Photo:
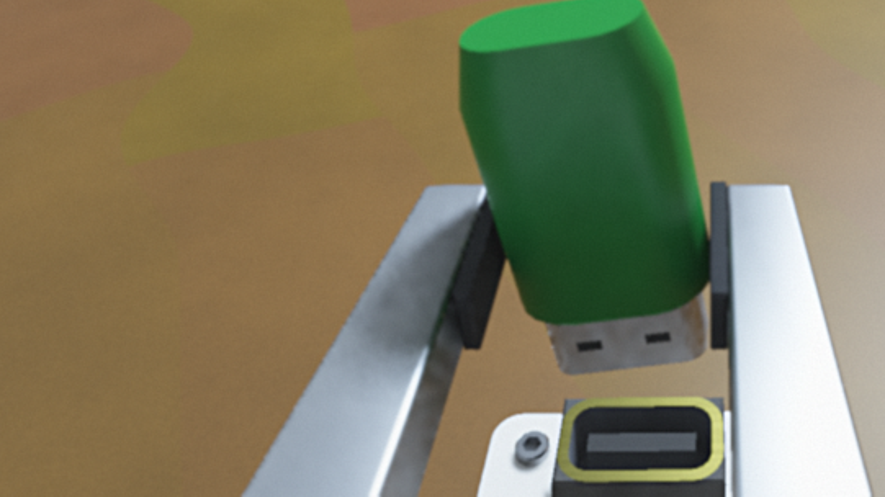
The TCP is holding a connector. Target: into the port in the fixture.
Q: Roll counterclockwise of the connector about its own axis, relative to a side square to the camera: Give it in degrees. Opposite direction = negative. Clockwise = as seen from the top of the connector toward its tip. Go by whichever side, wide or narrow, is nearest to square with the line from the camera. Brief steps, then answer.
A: Across its tip, its midline runs from (561, 350) to (708, 333)
Square to the camera, that would run from (561, 365) to (705, 319)
So it's rolled about 15° clockwise
Final answer: -15

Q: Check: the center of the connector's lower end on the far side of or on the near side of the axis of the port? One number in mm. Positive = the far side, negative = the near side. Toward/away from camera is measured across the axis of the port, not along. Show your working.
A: Tip at (634, 342), port at (641, 437)
Gap along the axis ≈ 16.3 mm
Pushed straight in, it lands at (641, 449)
Its miss has a component of 12.2 px to the near side
Scale that way ≈ 7.84 px/mm
Offset = 12.2 / 7.84 = 1.6 mm
Final answer: -1.6

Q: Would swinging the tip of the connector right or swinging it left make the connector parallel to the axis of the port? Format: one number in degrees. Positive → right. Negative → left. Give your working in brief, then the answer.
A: Tip at (634, 342)
30 mm back along its center line: (566, 78)
If it were straight, that would be at (619, 84)
The difference has a component of 53.3 px left
At about 11.87 px/mm, that's 53.3 / 11.87 = 4.5 mm
Its top leans asin(4.5 / 30) = 9° that way, so its tip points right
Final answer: -9

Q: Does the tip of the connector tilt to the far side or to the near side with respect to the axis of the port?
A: Near side

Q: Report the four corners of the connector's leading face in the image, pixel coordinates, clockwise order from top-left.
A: (567, 324), (708, 307), (707, 361), (555, 379)

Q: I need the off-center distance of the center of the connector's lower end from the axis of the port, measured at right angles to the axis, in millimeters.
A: 1.6 mm
